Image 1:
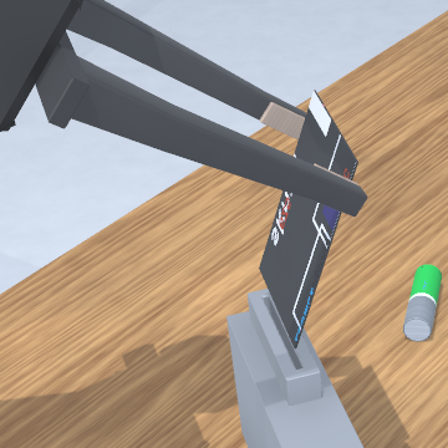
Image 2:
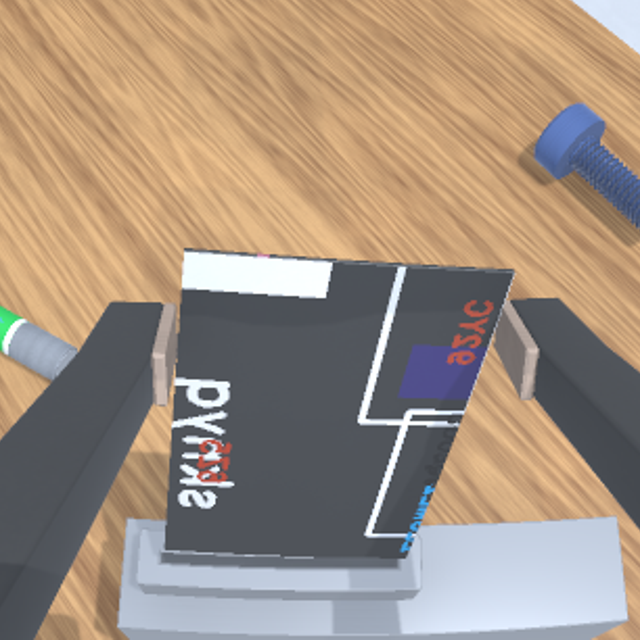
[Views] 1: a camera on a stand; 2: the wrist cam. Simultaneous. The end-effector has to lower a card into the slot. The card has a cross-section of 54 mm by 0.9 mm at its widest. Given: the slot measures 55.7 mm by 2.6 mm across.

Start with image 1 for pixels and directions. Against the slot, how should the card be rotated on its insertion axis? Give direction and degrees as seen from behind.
Clockwise 2°
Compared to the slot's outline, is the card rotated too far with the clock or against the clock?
against
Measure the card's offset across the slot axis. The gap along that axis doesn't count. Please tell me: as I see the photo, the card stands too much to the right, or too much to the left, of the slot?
Too much to the left
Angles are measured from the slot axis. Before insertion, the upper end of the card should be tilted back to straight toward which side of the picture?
Left
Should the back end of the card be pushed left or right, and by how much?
Left, 20°
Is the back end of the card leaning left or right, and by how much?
Right, 20°
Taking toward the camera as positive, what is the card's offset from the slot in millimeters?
2 mm
